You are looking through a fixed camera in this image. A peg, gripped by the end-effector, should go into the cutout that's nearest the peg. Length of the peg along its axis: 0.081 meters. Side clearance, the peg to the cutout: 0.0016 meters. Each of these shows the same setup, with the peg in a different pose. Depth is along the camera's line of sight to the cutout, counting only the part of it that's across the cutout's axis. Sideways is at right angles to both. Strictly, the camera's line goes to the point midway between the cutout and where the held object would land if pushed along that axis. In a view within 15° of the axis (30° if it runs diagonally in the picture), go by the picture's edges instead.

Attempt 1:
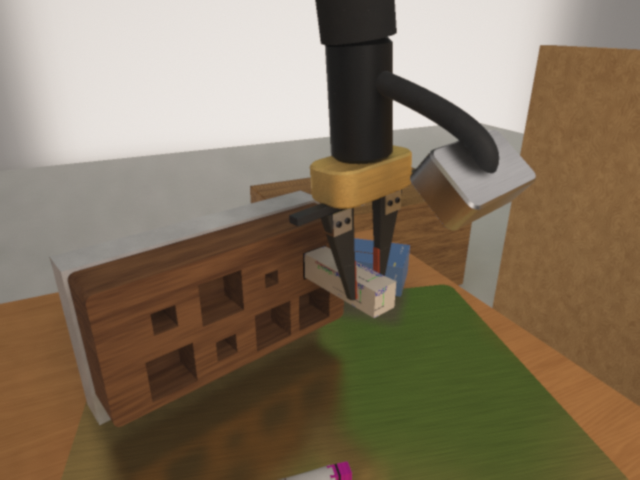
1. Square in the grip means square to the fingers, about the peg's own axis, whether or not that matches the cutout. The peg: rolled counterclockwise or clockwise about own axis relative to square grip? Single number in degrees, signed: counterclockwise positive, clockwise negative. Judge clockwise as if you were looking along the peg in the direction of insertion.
-3
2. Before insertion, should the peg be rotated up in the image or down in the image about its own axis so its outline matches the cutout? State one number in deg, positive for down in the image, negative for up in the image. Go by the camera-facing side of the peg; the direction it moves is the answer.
0
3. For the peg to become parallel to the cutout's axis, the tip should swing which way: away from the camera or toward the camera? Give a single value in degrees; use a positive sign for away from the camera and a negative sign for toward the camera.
0
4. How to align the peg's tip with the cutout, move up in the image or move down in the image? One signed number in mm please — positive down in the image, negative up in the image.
0.7
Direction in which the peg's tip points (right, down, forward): [-0.65, -0.32, 0.68]

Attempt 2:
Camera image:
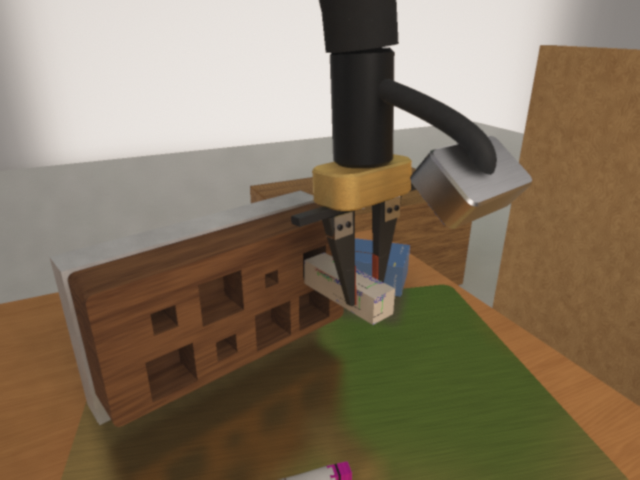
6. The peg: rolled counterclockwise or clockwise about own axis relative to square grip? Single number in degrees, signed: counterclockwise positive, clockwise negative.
0
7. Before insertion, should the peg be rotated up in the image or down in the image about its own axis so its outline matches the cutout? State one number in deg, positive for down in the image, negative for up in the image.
0
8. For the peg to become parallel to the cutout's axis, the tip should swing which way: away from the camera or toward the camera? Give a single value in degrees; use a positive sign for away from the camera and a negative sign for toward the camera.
0
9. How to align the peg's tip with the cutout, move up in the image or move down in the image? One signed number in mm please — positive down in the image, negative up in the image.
-4.3
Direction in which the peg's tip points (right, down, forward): [-0.65, -0.32, 0.69]

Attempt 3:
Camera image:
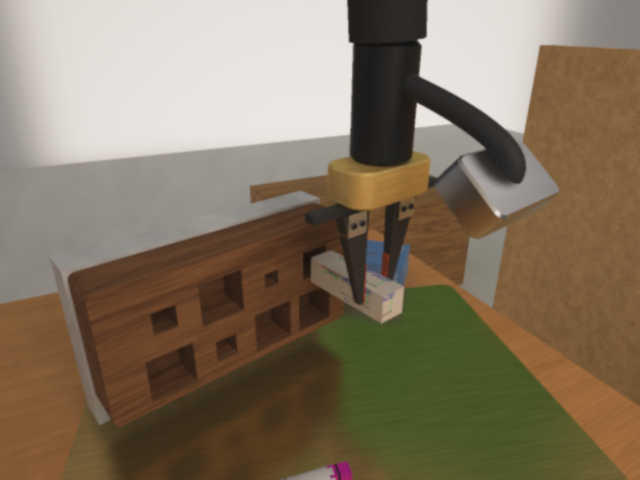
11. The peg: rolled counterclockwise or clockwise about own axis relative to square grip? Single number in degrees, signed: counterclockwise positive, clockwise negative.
0
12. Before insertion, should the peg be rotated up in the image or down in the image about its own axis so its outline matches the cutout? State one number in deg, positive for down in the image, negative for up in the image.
0
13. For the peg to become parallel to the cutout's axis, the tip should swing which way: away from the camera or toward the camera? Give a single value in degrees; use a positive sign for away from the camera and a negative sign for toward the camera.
0
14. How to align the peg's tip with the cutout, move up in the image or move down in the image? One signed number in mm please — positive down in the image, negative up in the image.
0.0
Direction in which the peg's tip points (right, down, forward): [-0.65, -0.32, 0.69]

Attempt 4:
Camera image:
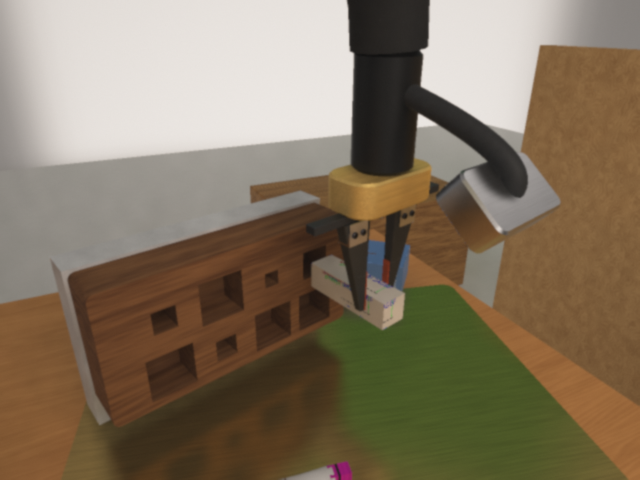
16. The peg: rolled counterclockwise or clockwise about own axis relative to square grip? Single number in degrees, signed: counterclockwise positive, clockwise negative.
0
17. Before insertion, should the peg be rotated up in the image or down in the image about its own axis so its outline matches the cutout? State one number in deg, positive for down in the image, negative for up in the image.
-1
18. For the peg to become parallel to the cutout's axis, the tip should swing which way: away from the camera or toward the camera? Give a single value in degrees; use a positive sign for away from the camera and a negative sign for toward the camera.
1
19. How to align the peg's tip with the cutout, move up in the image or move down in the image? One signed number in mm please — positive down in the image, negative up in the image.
-3.1
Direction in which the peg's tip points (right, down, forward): [-0.65, -0.33, 0.68]

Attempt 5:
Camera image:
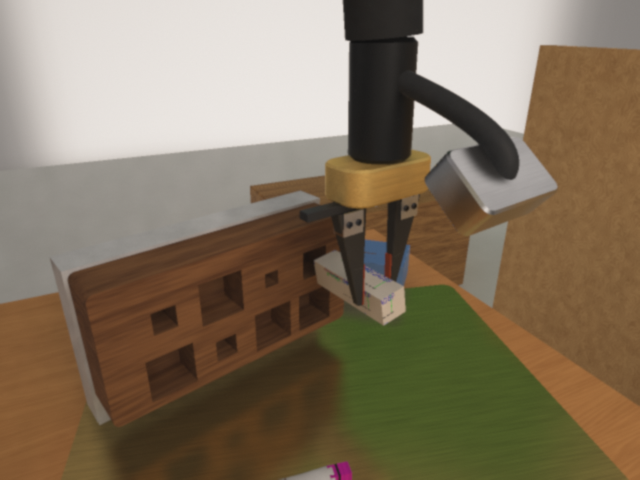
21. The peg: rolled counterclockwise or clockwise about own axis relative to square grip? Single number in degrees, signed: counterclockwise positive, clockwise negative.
9
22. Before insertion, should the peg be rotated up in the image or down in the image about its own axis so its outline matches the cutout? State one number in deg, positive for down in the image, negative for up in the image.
-9
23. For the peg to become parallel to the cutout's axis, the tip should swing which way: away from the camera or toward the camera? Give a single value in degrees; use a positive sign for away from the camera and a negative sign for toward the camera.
-4
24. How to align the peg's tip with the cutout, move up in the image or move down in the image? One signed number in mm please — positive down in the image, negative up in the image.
1.7
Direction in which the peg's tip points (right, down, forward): [-0.59, -0.31, 0.74]

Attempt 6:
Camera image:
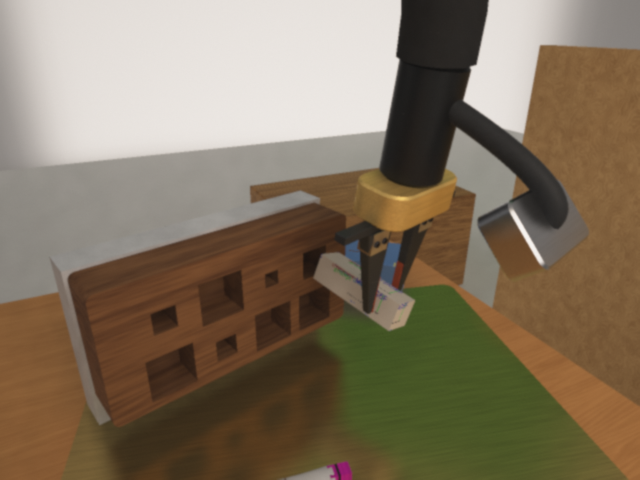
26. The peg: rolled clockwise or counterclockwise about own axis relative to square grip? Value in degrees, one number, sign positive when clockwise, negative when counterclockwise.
16
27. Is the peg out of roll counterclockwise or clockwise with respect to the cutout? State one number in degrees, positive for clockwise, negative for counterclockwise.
16
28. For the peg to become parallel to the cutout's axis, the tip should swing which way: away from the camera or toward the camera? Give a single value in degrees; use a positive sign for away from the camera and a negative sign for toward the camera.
9
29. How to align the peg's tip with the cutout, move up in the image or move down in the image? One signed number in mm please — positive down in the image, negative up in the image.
2.7
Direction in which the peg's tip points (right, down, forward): [-0.70, -0.44, 0.57]
